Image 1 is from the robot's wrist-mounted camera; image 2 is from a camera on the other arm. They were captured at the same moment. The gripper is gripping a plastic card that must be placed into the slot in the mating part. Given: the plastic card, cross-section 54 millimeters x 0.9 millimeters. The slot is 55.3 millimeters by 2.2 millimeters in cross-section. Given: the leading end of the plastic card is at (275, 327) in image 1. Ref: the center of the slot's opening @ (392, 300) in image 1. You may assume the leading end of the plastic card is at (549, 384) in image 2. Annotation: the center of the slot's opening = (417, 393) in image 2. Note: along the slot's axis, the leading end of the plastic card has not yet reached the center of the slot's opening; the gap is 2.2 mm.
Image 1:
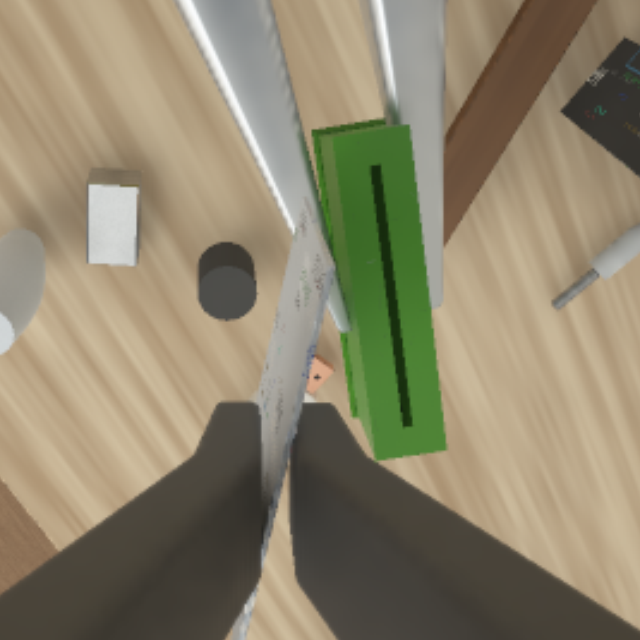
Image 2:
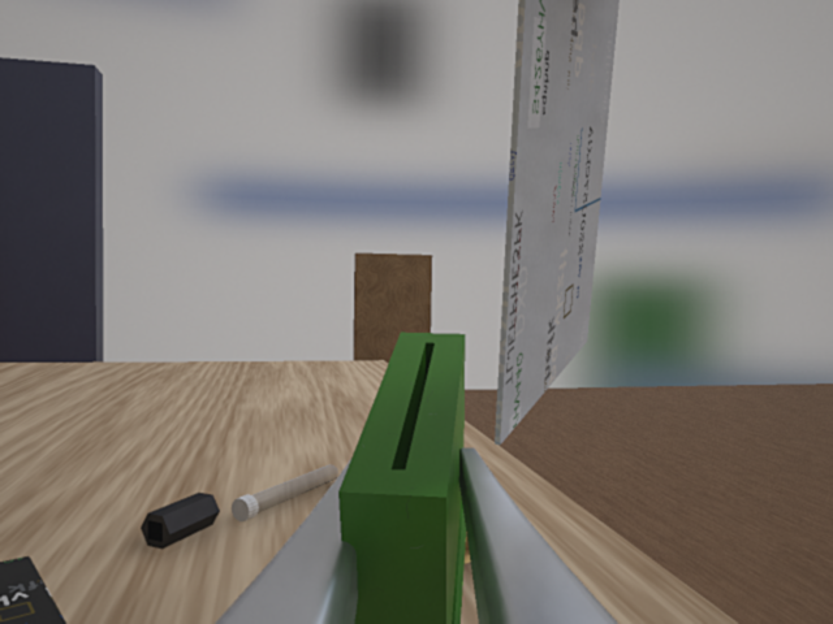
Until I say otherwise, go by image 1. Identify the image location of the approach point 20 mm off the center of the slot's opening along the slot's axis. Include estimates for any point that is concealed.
(407, 319)
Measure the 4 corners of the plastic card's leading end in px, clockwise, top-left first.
(301, 203), (305, 204), (250, 442), (246, 441)
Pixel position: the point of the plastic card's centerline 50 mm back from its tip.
(276, 398)
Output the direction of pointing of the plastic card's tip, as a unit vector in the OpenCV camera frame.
[0.02, -0.28, 0.96]
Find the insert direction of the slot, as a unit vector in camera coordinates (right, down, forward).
[0.00, -0.26, 0.97]
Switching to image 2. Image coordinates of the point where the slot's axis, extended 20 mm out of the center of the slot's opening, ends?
(416, 292)
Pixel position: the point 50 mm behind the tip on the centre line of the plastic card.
(571, 104)
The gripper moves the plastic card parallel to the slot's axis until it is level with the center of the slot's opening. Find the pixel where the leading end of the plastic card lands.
(548, 395)
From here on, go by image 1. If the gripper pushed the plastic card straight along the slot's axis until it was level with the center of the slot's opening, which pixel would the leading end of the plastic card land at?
(274, 324)
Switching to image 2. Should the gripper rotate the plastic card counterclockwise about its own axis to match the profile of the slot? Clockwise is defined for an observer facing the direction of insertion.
Yes
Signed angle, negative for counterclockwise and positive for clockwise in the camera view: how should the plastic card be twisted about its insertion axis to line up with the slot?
-21°
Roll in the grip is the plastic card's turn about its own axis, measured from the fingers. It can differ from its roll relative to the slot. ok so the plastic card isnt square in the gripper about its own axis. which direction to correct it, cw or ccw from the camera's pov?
ccw
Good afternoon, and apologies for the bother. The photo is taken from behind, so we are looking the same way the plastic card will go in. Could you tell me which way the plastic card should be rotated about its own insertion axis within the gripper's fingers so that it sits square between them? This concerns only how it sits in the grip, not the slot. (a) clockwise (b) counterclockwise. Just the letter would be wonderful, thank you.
b
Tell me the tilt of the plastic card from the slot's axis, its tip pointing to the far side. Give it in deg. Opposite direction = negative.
-1
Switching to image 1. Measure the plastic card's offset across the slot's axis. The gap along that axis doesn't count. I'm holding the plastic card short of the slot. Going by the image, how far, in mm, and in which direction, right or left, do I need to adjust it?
24 mm, right
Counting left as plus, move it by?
-24 mm
